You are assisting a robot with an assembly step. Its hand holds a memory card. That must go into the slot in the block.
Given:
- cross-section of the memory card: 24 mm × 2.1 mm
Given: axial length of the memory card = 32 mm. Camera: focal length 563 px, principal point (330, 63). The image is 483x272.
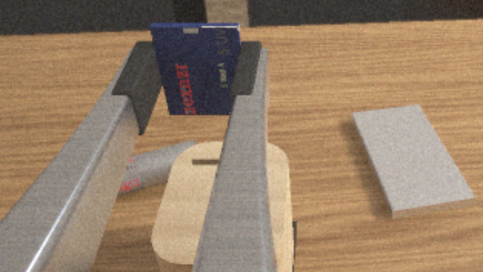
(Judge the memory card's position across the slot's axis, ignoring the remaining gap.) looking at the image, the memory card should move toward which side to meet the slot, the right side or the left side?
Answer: the right side

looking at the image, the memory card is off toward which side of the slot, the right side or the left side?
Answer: the left side

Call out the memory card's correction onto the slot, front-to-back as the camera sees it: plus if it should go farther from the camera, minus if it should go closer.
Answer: -4.4 mm
